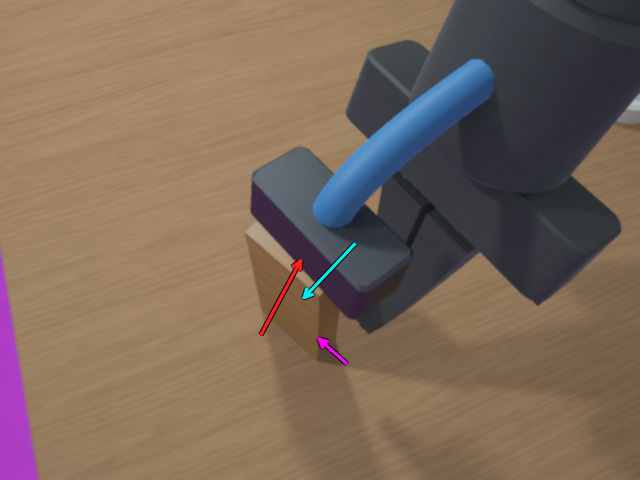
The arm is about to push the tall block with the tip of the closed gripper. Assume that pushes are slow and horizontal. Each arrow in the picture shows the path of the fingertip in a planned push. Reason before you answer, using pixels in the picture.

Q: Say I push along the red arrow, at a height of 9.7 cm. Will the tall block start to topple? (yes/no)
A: Center of mass: [296, 294]
Path: [261, 334] to [300, 261]
The push is 9.7 cm up, and the edge of the base is 1.1 cm past the center of mass.
Tipping takes table friction over about 0.1, and most tables have more.
Answer: yes
